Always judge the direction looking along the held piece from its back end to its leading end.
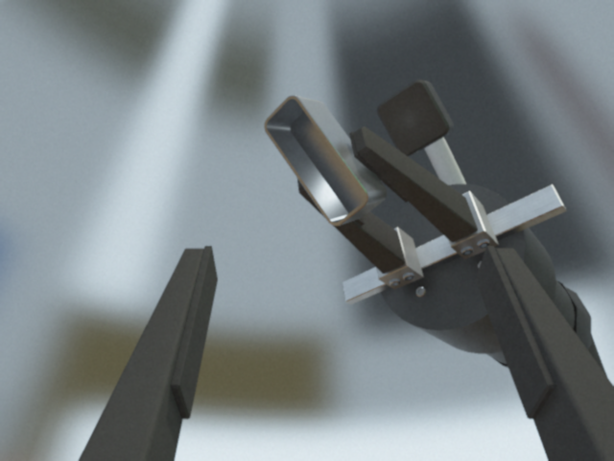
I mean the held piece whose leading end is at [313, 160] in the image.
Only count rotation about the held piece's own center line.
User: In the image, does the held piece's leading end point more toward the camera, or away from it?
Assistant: Toward

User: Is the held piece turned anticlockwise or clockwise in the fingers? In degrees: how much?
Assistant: Clockwise, 9 degrees

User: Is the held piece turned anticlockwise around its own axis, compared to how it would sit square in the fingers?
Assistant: No
